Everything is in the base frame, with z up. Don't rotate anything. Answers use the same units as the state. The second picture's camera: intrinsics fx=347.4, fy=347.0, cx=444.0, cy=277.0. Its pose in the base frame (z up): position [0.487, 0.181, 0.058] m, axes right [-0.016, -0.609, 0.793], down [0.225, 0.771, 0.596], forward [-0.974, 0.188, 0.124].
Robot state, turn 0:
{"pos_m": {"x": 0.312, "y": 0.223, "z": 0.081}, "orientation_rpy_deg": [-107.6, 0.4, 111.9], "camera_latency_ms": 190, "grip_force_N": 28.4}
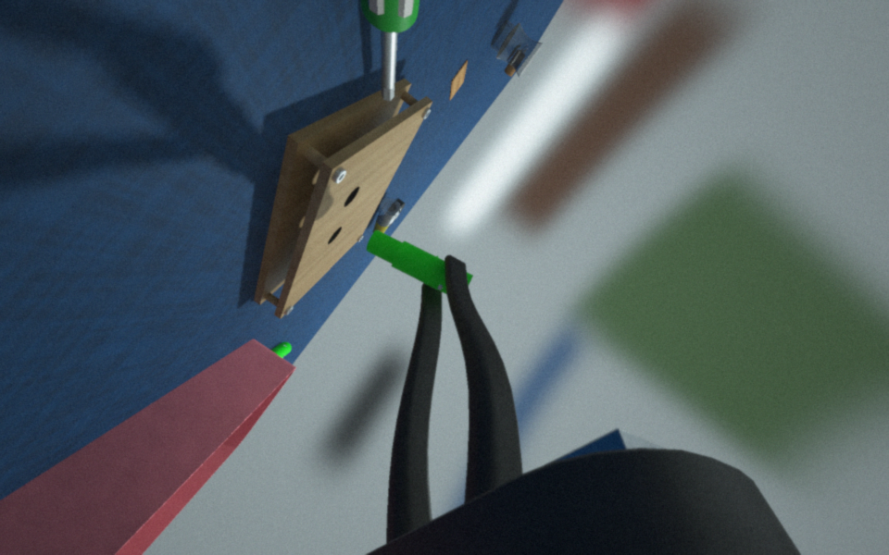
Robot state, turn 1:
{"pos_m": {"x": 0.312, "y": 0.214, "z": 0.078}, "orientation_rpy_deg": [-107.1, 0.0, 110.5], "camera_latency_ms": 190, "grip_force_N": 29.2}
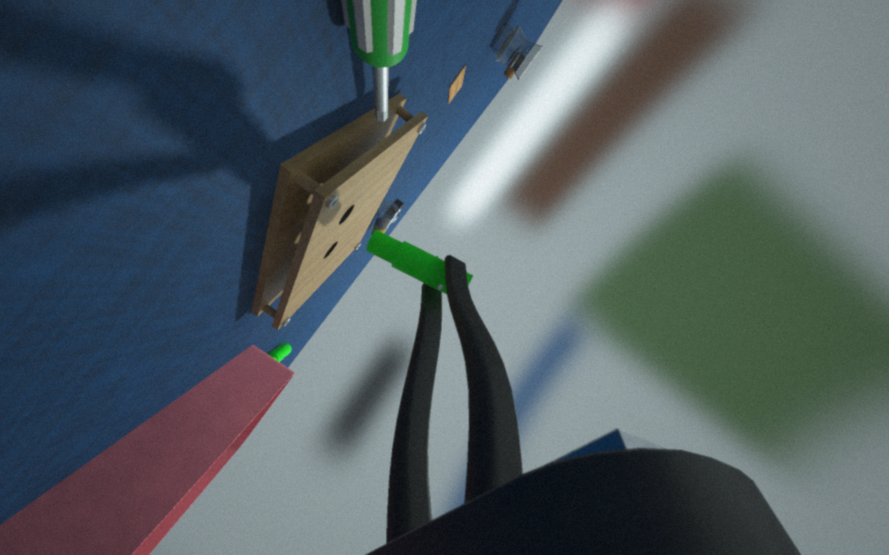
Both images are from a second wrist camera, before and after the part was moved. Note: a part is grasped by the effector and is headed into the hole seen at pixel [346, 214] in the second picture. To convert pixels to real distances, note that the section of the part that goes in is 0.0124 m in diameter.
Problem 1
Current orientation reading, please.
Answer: [-107.1, 0.0, 110.5]
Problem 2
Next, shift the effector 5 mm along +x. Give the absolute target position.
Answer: {"x": 0.317, "y": 0.214, "z": 0.078}
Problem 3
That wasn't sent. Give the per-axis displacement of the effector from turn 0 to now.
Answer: {"x": 0.000, "y": -0.009, "z": -0.003}
